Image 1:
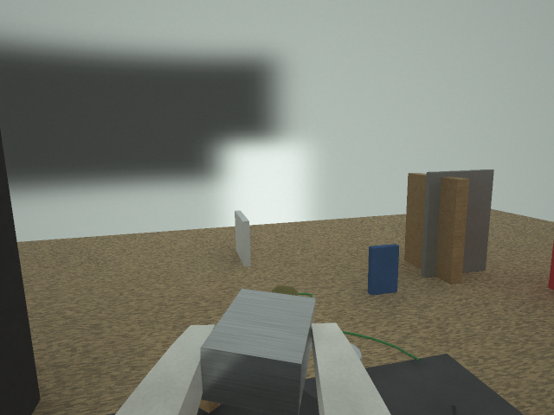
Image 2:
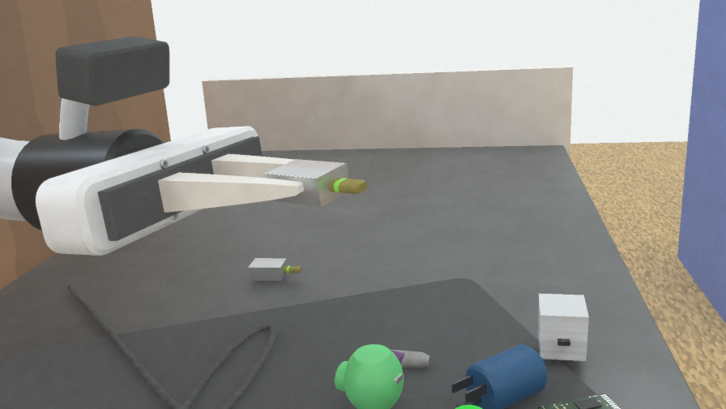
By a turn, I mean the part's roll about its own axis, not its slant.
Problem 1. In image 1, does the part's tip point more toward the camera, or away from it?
away
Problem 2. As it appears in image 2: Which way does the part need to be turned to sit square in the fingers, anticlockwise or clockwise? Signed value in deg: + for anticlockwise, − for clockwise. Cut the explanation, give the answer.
-4.2
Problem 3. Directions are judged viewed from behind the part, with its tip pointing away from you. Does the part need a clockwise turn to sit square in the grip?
no
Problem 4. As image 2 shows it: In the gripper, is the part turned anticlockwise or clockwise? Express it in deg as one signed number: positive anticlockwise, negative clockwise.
4.2
